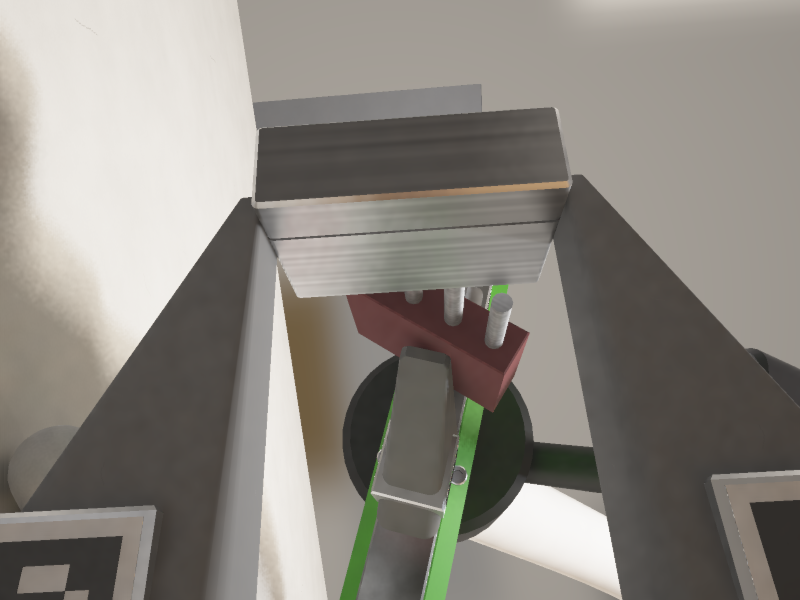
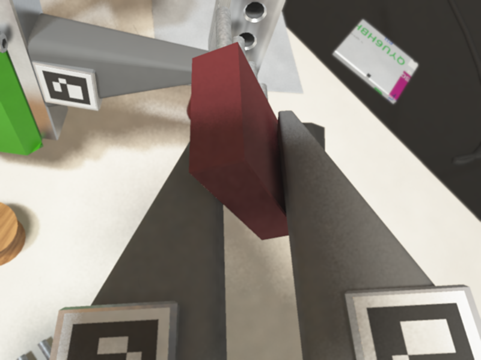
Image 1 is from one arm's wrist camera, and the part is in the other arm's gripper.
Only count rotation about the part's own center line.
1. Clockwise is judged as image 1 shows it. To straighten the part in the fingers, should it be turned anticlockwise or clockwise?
Anticlockwise
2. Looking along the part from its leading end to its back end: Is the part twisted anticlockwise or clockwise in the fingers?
Clockwise
